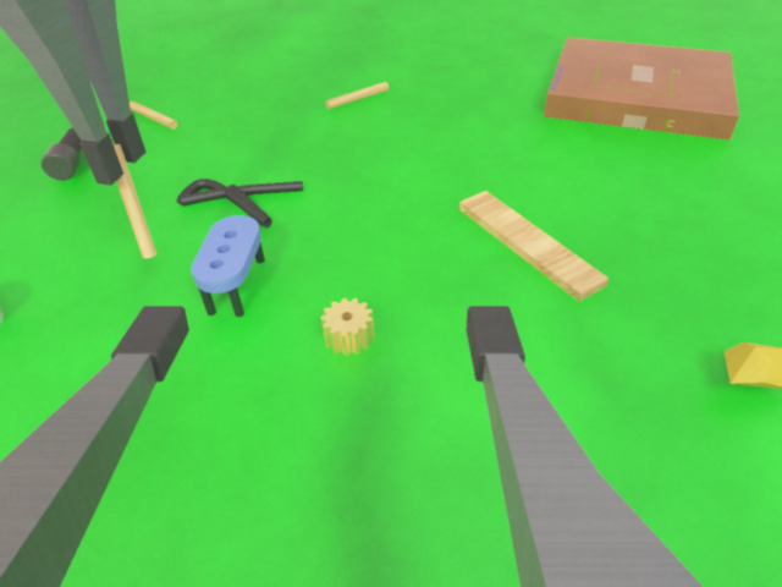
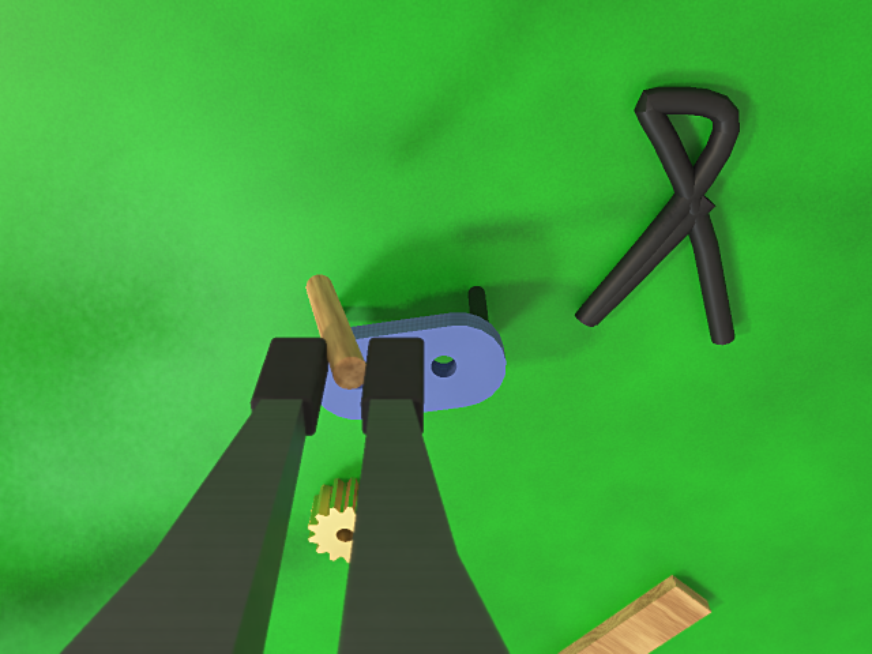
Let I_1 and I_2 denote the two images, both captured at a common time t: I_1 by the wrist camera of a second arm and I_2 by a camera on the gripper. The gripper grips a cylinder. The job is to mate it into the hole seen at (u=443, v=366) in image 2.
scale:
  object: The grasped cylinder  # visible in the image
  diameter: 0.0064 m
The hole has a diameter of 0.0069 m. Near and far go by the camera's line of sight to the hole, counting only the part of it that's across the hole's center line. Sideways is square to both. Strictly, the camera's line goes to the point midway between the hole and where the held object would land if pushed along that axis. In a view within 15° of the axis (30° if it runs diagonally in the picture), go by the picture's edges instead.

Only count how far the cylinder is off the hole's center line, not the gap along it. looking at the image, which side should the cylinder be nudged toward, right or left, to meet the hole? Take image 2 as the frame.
right
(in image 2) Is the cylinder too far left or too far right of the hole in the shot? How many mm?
Left, 33.4 mm
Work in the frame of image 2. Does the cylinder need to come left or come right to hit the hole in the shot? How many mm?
Right, 33.4 mm
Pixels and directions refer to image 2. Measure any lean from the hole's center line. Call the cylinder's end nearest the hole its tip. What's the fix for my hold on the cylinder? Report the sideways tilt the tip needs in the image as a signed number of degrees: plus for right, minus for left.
12°
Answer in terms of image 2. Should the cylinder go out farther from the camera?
Yes
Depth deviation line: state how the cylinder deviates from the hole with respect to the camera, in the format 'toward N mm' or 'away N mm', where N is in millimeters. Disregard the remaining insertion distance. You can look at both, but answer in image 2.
toward 22.9 mm
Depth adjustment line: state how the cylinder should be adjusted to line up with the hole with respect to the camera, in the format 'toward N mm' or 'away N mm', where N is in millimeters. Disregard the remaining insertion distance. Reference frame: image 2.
away 22.9 mm
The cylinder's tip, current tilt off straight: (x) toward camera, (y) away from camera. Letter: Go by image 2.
y
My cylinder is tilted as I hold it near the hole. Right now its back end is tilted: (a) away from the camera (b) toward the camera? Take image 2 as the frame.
b
